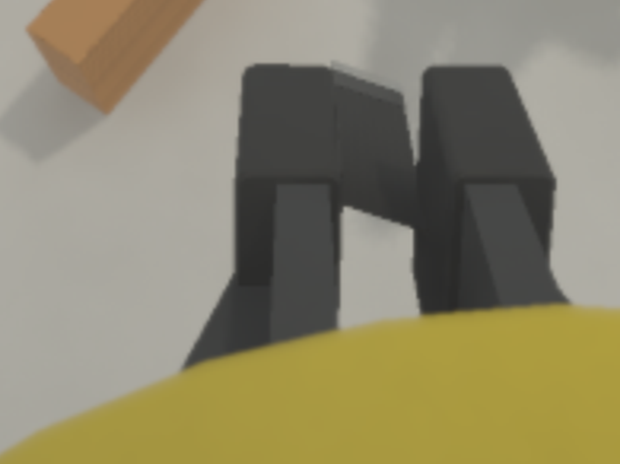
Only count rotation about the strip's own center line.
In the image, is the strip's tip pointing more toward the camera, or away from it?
away
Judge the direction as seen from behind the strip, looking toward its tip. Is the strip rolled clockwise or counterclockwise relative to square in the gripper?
clockwise
